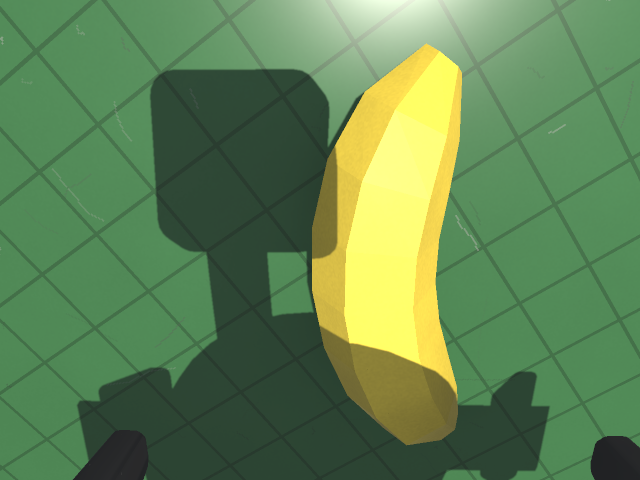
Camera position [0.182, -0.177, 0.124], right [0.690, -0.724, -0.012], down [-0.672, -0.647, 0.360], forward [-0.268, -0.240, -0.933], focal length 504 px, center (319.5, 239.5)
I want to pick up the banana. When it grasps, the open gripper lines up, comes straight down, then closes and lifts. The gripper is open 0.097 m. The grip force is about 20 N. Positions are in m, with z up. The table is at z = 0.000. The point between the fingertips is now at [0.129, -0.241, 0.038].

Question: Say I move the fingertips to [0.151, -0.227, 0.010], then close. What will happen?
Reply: It's held firmly, and lifts cleanly.
